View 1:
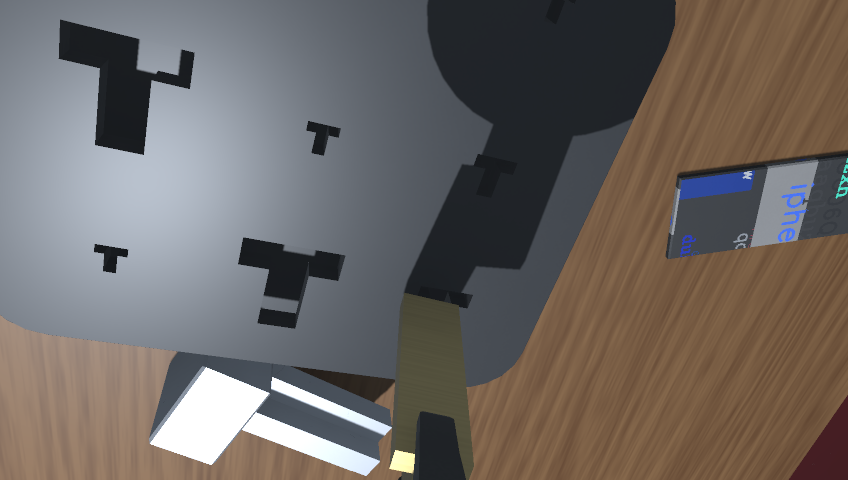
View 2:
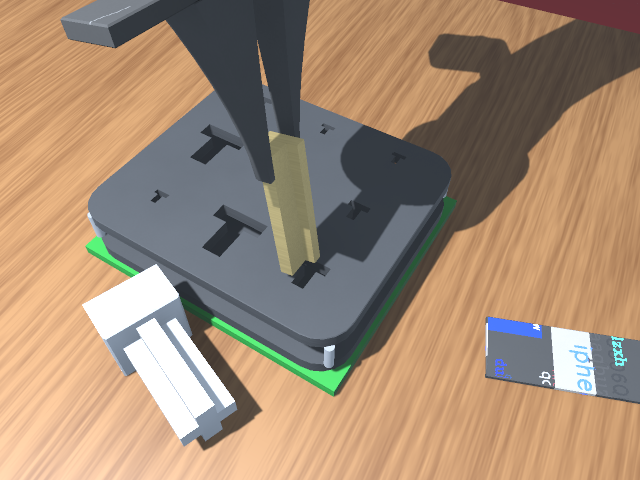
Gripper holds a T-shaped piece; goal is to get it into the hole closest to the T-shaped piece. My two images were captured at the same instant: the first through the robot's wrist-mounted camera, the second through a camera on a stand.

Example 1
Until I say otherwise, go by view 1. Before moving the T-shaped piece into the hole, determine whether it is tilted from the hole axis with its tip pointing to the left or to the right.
Right
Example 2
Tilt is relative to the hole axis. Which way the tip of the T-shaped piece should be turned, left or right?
It should be turned to the left.
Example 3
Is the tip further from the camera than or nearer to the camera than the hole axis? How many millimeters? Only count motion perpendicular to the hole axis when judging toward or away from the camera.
2 mm nearer
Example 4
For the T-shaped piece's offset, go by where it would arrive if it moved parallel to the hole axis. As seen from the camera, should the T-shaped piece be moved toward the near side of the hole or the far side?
far
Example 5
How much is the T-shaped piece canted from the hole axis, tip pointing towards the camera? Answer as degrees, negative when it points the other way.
-9
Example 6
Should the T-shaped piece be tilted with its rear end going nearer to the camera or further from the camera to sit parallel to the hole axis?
Further
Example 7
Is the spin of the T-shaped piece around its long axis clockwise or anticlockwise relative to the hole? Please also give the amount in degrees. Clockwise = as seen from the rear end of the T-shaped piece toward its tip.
2° anticlockwise
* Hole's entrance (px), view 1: x=438, y=312
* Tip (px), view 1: x=424, y=322
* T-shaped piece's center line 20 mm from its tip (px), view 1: x=424, y=360
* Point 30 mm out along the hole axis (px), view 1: x=456, y=378
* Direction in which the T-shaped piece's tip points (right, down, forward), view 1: [0.00, -0.41, 0.91]
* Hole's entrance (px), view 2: x=306, y=273
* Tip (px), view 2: x=296, y=262
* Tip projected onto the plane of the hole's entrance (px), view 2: x=296, y=269
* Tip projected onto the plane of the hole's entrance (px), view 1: x=421, y=310
